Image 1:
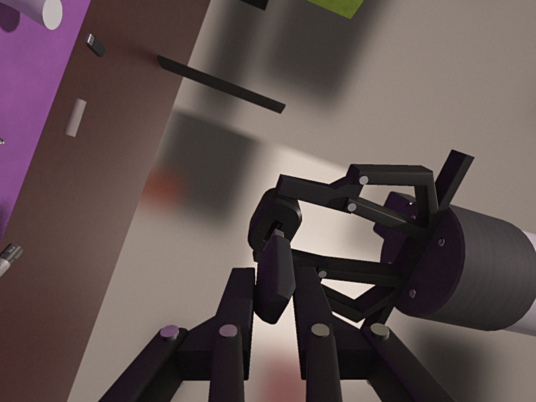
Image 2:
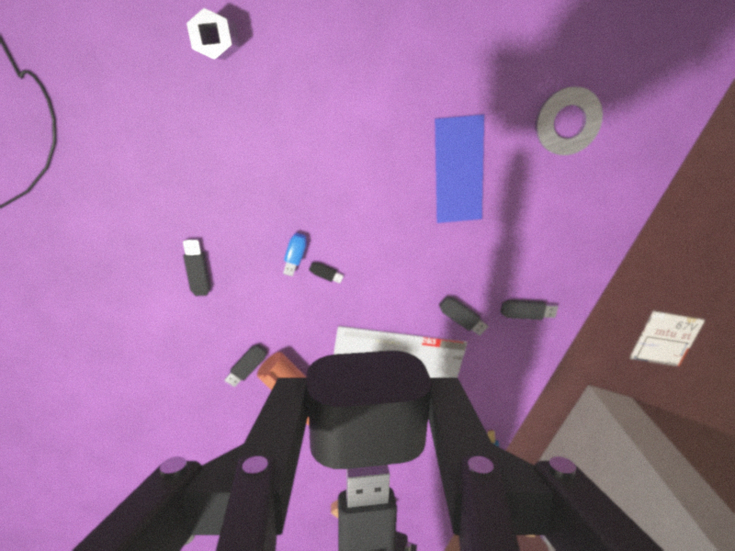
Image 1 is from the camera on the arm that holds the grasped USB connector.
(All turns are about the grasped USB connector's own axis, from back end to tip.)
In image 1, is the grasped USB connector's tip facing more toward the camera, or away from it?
Away

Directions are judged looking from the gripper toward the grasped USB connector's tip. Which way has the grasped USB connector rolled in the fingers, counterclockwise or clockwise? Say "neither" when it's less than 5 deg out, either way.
Clockwise

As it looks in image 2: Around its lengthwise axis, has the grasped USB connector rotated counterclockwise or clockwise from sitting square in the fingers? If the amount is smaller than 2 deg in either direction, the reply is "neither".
Counterclockwise

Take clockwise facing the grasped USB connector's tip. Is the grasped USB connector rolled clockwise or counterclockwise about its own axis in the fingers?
Counterclockwise

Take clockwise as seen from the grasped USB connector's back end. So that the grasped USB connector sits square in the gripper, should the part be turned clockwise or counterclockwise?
Counterclockwise
